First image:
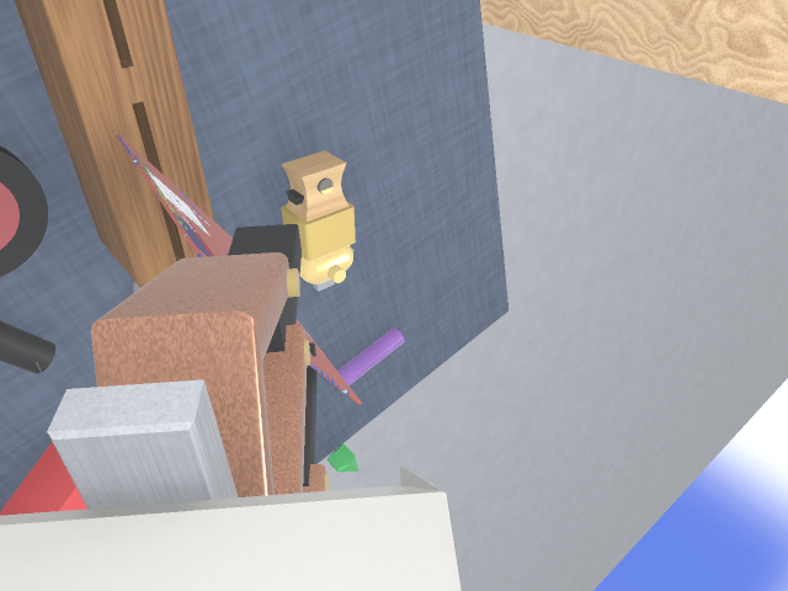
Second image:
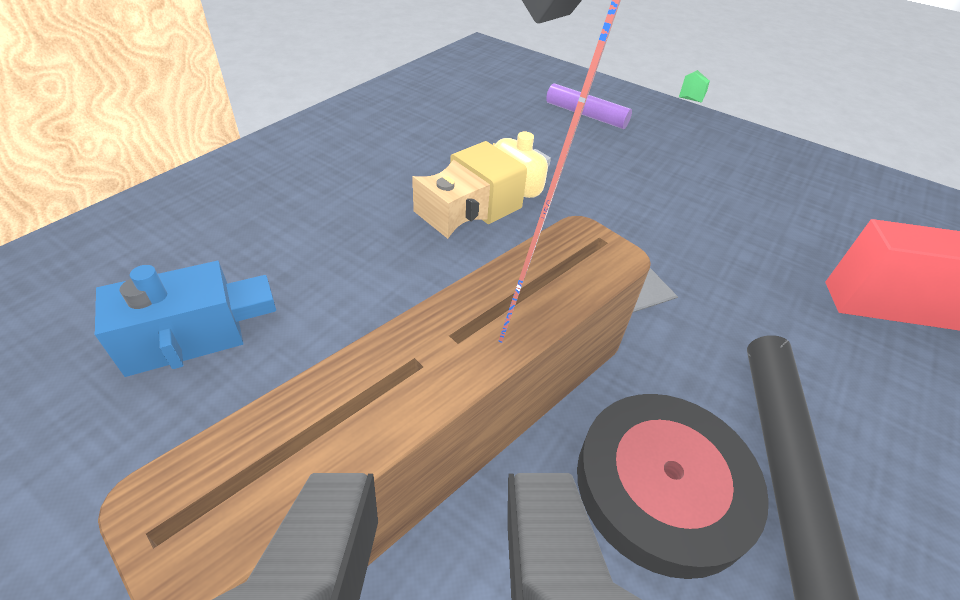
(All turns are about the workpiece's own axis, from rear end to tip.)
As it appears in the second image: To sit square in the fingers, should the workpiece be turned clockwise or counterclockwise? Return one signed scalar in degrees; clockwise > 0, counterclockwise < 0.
30

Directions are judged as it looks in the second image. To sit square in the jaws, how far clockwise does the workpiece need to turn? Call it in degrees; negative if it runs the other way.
30

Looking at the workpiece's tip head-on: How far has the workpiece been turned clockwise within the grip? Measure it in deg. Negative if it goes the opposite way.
30

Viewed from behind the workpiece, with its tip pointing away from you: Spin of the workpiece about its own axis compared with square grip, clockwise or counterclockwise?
Counterclockwise
